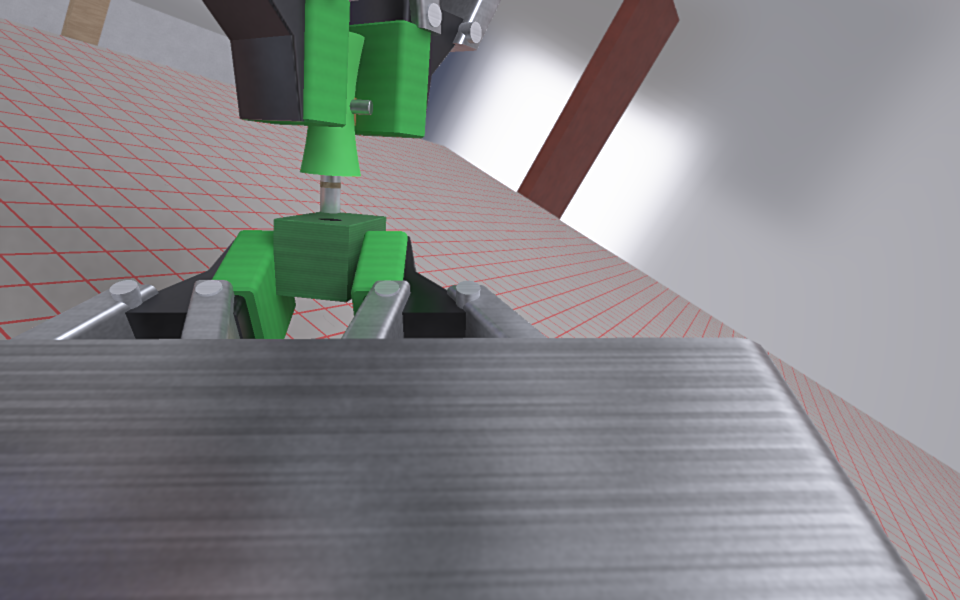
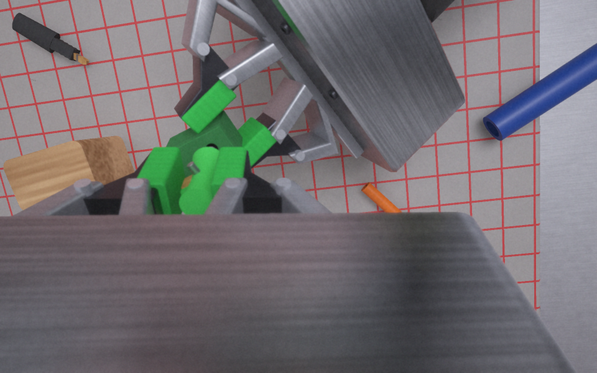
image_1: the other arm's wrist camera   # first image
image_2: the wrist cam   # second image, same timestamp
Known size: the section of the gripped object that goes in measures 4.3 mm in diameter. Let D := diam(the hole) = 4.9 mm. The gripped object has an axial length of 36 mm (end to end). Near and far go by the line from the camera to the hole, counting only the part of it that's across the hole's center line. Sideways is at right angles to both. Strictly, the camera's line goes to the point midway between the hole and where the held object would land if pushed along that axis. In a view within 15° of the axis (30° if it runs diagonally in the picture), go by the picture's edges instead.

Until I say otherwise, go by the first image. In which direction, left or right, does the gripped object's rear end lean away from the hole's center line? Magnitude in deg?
left, 1°

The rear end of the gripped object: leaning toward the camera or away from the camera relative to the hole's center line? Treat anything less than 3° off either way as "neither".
neither

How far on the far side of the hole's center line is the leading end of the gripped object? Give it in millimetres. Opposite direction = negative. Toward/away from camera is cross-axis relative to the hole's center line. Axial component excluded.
0.1
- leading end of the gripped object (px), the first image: (330, 212)
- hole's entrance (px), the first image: (330, 219)
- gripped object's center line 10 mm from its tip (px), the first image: (330, 164)
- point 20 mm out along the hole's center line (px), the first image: (333, 124)
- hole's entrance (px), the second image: (212, 148)
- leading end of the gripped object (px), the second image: (211, 151)
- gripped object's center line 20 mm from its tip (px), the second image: (205, 178)
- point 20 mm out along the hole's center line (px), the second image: (204, 175)
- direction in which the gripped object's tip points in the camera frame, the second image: [-0.08, -0.57, 0.82]
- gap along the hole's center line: 1.6 mm
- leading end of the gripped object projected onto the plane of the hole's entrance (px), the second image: (212, 149)
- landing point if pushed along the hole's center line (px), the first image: (330, 219)
